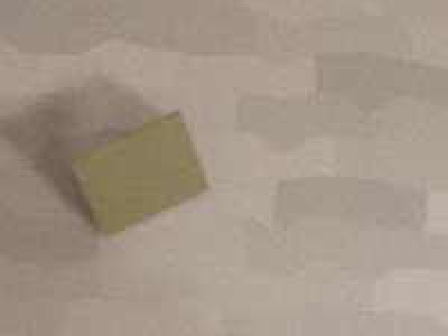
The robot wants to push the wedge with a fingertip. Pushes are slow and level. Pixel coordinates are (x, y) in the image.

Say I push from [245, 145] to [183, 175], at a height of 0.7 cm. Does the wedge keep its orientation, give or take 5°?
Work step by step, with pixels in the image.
In the image, it goes mostly left.
The center of mass is at [137, 167].
The push's line passes below the center of mass.
Pushing left, below the center of mass, turns it clockwise.
Answer: No.
